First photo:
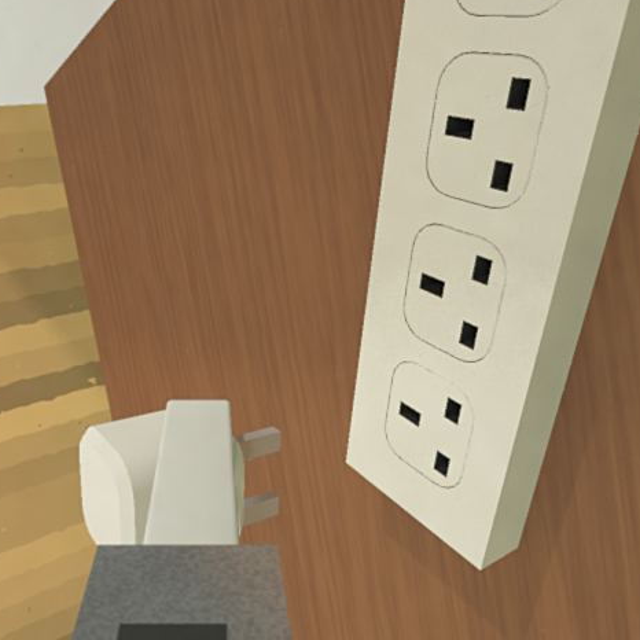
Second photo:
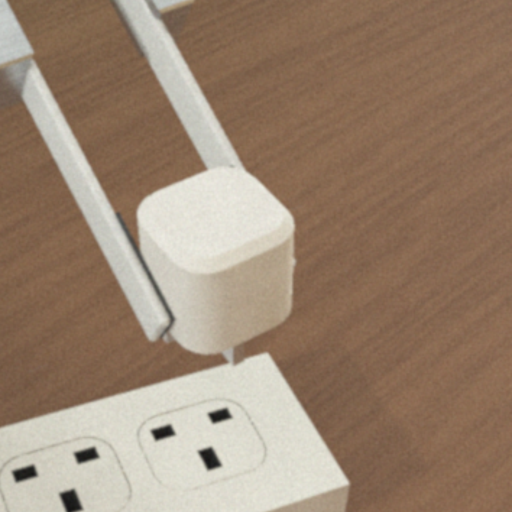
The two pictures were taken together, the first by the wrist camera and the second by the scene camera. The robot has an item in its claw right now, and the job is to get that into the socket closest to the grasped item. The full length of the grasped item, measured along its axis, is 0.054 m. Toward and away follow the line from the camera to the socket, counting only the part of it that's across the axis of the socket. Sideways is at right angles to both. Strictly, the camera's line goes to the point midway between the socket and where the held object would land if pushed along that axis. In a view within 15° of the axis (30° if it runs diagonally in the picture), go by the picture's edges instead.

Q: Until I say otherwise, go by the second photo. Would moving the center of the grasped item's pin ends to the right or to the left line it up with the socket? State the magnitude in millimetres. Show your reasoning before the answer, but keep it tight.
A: Tip at (218, 341), socket at (201, 443)
Gap along the axis ≈ 62.9 mm
Pushed straight in, it lands at (212, 470)
Its miss has a component of 11.9 px to the right
Scale that way ≈ 2.86 px/mm
Offset = 11.9 / 2.86 = 4.2 mm
So: left, 4.2 mm
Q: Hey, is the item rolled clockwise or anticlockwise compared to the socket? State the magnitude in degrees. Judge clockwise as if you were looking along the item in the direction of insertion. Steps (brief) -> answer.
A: Across its tip, its midline runs from (179, 360) to (257, 323)
Matched to the socket, that would run from (176, 355) to (260, 327)
So it's rolled about 9° anticlockwise
So: anticlockwise, 9°
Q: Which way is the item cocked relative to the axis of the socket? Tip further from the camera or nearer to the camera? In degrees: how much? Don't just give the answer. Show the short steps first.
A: Tip at (218, 341)
50 mm back along its center line: (215, 221)
If it were straight, that would be at (225, 215)
The difference has a component of 6.5 px nearer to the camera
At about 2.23 px/mm, that's 6.5 / 2.23 = 2.9 mm
Its tail end leans asin(2.9 / 50) = 3° that way, so its tip points further from the camera
So: further, 3°
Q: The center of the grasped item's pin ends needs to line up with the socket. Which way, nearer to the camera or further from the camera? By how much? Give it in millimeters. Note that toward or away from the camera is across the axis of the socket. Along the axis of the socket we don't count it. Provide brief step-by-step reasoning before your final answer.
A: The second photo: tip at (218, 341), socket at (201, 443)
The first photo: tip at (259, 457), socket at (425, 424)
Let g be the gap along the axis, d the offset away from the second photo's camera, and s the offset to the right in the second photo
s ≈ 4.2 mm
In the second photo it looks 31.4 mm out along the axis: 0.64 g + 0.76 d - 0.01 s = 31.4
In the first photo it looks 51.5 mm out along the axis: 0.73 g - 0.22 d + 0.64 s = 51.5
Solving: g = 63.3 mm, d = -11.9 mm
So: further, 11.9 mm
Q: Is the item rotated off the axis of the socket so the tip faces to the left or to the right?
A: right
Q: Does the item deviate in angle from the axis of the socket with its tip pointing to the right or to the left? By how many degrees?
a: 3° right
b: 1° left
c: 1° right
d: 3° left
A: a
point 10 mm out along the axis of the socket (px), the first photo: (405, 432)
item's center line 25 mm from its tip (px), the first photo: (191, 477)
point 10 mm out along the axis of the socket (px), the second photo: (202, 424)
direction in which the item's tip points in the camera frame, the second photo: [0.01, 0.71, 0.70]
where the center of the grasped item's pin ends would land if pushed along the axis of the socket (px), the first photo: (399, 404)
